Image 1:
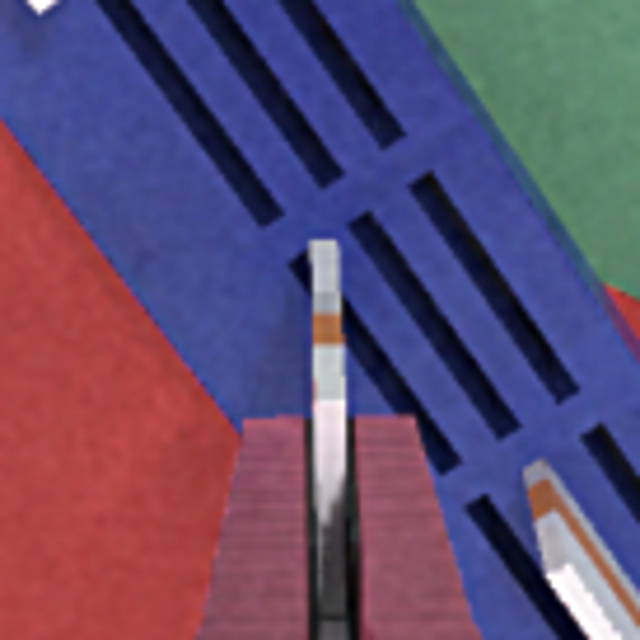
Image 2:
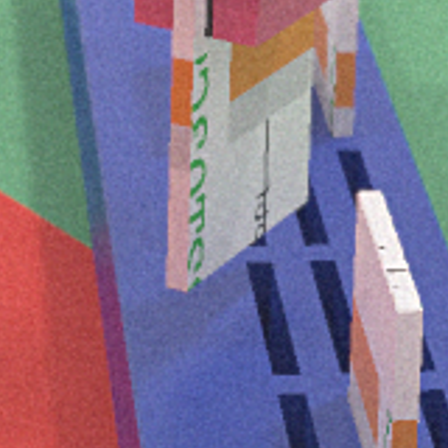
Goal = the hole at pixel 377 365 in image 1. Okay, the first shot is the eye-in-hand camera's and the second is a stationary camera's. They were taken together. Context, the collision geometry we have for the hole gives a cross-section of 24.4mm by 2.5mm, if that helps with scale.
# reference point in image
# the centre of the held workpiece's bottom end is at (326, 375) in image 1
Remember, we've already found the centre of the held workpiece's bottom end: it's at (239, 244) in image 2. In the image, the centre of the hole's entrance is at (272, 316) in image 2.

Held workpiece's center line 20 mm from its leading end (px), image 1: (329, 482)
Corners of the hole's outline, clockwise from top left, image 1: (285, 263), (310, 247), (464, 462), (440, 477)
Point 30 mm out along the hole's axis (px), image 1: (391, 527)
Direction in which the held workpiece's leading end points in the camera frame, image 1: [0.00, -0.38, 0.92]
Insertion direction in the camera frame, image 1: [0.00, -0.38, 0.92]
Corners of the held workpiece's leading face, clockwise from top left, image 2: (166, 288), (287, 198), (307, 202), (187, 293)
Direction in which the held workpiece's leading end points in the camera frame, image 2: [-0.05, 0.96, 0.29]
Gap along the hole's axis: 6 mm
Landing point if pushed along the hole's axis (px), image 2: (237, 299)
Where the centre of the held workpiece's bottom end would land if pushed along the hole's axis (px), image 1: (325, 349)
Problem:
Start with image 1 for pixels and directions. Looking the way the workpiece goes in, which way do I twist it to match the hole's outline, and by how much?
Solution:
Counterclockwise, 33°
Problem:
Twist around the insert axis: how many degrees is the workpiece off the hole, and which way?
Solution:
33°, clockwise
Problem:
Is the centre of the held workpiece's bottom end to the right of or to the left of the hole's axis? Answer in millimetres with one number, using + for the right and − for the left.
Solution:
-4
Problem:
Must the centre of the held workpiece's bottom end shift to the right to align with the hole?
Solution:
Yes
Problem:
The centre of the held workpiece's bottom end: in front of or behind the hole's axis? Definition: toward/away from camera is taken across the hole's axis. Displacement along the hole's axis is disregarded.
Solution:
In front
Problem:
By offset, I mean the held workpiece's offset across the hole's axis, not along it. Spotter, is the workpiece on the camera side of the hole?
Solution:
Yes
